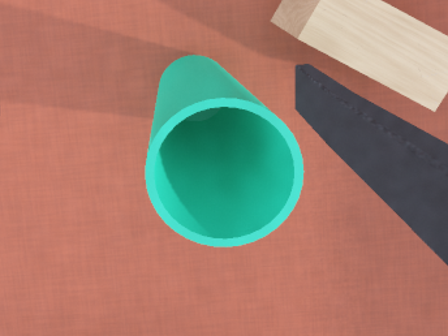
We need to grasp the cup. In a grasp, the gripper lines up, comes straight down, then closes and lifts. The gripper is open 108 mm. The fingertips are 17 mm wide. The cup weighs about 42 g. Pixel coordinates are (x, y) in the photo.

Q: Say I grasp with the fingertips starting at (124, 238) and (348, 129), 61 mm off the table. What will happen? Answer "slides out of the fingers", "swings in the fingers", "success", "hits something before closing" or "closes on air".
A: success
